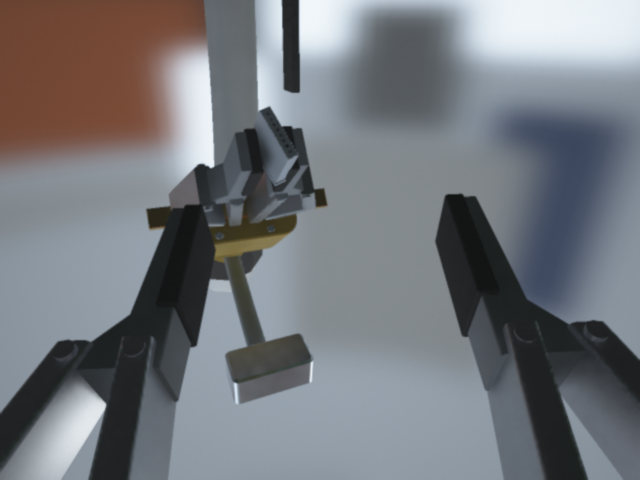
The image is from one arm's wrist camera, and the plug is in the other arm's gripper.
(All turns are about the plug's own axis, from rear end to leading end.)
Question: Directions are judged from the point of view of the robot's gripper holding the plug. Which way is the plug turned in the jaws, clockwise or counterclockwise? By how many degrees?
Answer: 19° clockwise
